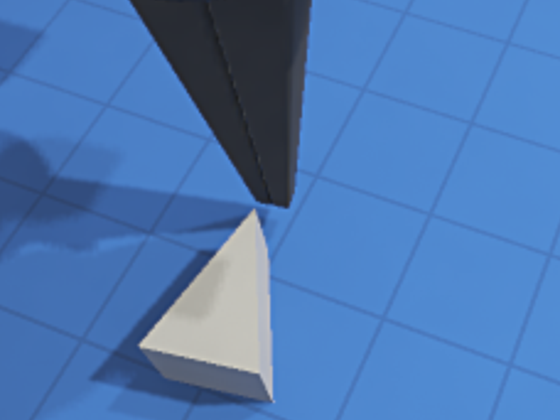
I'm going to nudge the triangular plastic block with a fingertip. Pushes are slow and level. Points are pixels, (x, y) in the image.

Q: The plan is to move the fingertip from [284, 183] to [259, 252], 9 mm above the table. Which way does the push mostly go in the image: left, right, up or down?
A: down

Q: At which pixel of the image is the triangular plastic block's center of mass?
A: [227, 324]

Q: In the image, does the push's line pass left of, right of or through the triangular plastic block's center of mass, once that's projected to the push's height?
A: Through it

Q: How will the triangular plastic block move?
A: It slides along with almost no turn.
